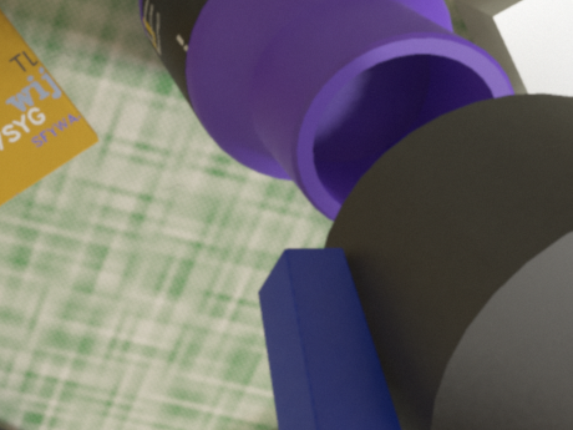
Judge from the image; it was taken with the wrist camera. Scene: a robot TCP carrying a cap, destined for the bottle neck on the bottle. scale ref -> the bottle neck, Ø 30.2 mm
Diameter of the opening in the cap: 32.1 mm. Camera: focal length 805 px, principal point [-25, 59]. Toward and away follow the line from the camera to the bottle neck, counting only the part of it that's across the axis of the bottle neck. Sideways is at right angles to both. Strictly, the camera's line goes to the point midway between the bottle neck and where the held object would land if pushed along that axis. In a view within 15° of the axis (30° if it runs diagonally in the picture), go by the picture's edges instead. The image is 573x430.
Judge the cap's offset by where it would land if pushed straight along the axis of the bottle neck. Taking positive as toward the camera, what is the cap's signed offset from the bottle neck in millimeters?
+4.1 mm
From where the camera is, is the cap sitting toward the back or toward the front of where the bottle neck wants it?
front
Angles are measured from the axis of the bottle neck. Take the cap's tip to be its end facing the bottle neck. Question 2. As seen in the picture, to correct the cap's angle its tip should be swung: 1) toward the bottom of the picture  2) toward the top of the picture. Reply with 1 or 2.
2
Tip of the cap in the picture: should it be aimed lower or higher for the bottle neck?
higher
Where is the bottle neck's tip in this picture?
[405, 139]
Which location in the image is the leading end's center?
[496, 264]
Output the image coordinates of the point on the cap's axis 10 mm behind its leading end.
[569, 323]
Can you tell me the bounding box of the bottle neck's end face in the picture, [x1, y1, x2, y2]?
[297, 38, 514, 231]
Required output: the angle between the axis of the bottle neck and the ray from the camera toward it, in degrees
37 degrees
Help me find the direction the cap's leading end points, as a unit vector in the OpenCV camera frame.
[-0.04, -0.29, 0.96]
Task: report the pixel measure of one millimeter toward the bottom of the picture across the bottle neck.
7.7
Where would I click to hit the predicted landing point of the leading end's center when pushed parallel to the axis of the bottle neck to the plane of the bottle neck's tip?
[365, 139]
